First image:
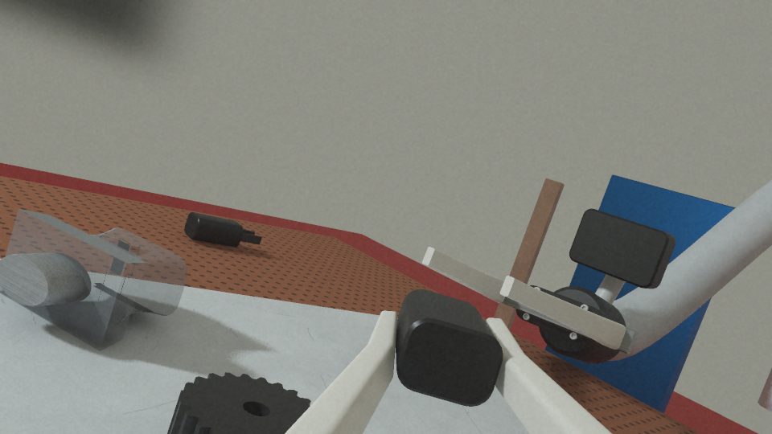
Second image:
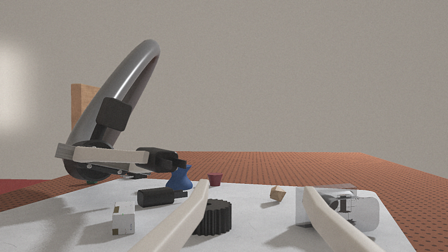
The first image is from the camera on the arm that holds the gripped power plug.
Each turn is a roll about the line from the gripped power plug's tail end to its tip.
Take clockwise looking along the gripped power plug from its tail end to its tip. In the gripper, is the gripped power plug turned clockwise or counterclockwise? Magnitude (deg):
13° clockwise

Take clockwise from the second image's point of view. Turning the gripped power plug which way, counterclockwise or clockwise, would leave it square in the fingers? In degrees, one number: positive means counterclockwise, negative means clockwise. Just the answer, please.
-13

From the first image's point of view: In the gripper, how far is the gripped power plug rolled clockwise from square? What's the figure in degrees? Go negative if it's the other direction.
+13
